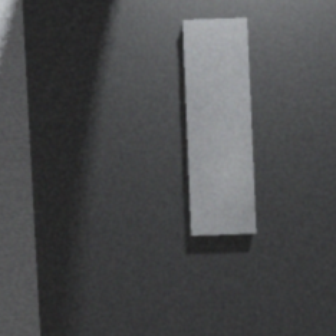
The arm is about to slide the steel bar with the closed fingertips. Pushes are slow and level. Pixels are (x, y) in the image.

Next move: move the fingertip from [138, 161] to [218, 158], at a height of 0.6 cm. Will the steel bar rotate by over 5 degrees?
Yes.

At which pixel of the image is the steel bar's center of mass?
[218, 127]

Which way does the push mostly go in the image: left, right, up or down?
right
